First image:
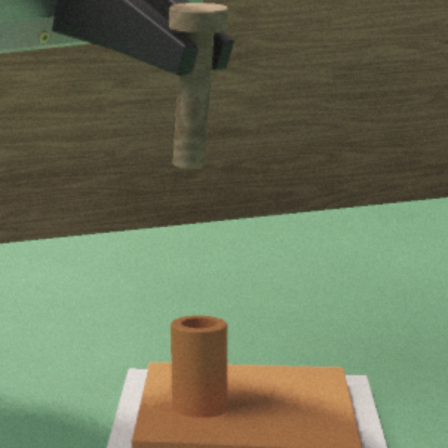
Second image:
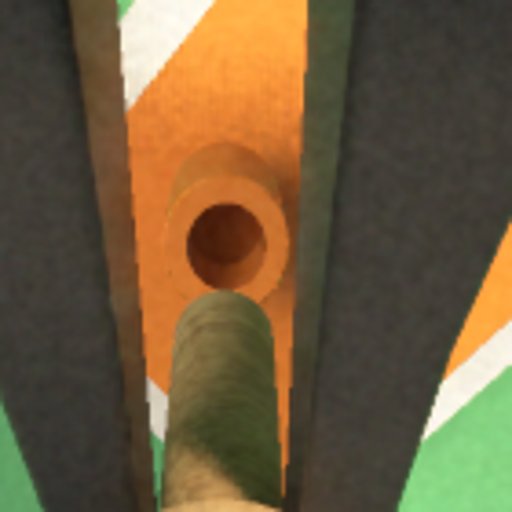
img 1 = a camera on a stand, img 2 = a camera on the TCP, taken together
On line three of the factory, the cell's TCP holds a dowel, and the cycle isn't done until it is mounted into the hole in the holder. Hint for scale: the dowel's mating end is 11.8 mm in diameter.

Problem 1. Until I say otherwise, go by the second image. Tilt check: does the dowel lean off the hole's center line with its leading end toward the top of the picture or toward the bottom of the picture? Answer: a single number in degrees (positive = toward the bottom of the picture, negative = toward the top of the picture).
-7
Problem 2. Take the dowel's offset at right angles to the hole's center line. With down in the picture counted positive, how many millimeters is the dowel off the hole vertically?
-3.3 mm
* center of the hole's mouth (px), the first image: (198, 323)
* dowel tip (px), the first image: (188, 165)
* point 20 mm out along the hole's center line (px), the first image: (198, 273)
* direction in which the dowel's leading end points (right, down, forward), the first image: [0.01, 0.94, 0.33]
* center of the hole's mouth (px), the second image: (226, 247)
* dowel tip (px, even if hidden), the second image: (223, 339)
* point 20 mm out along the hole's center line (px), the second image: (227, 278)
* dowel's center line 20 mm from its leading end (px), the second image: (222, 421)
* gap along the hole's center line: 61.6 mm
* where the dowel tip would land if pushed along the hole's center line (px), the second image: (220, 226)
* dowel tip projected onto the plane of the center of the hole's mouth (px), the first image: (190, 321)
